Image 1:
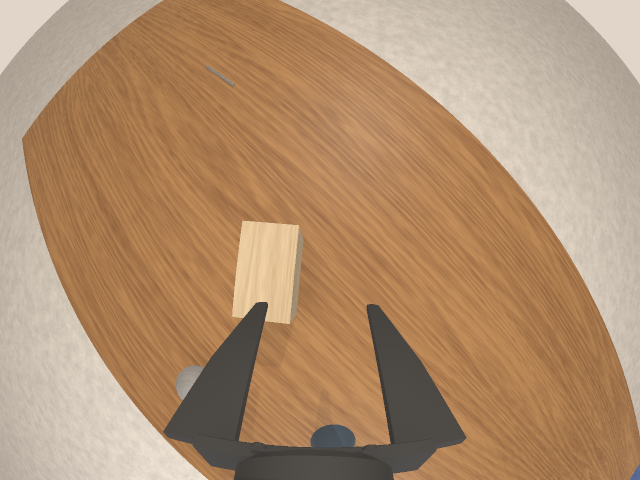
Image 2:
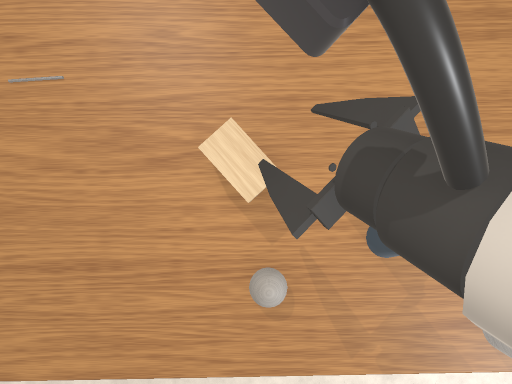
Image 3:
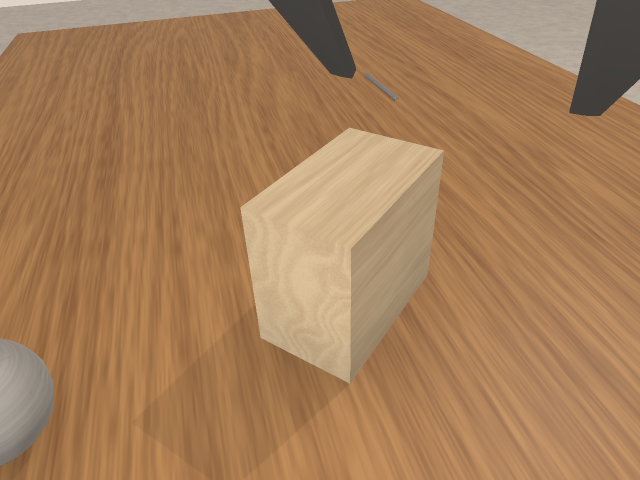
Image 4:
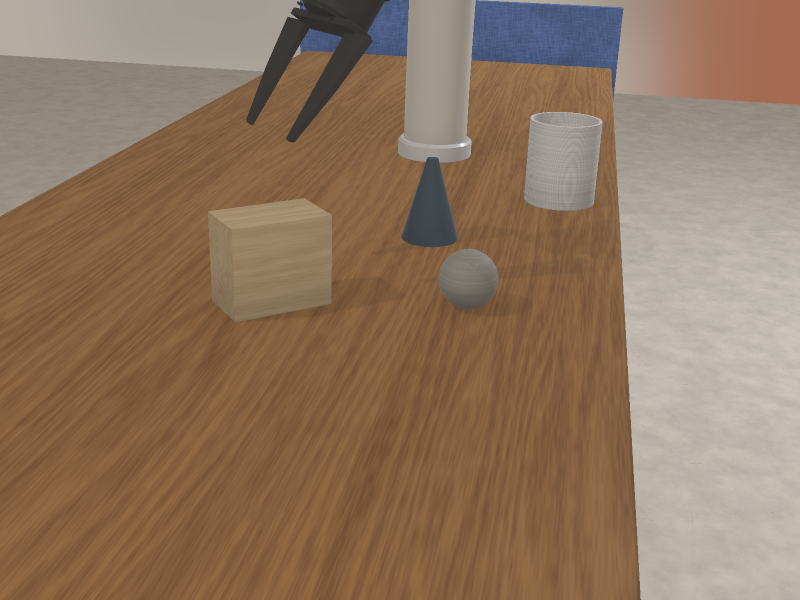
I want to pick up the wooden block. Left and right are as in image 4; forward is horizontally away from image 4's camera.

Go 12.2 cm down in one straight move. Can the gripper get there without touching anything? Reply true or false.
false
